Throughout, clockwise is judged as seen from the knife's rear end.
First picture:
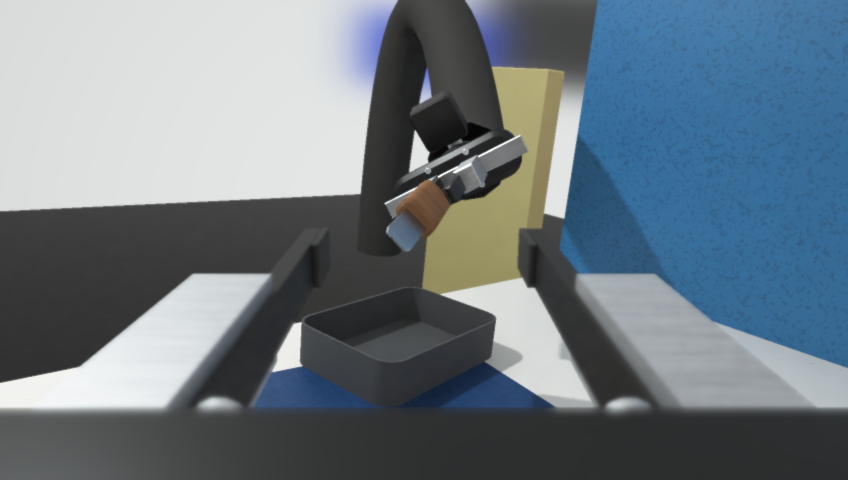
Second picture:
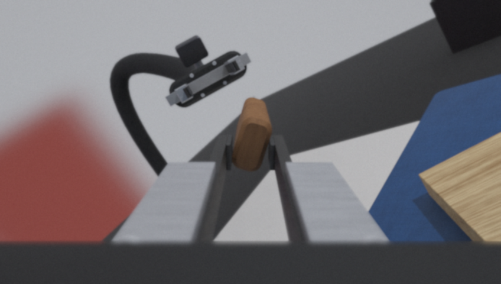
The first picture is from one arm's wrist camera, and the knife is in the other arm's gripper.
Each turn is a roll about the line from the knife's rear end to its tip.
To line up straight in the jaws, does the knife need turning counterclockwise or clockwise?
Counterclockwise
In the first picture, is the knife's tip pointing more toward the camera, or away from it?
Toward
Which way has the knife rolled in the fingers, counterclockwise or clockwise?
Clockwise
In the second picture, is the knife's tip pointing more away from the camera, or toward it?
Away
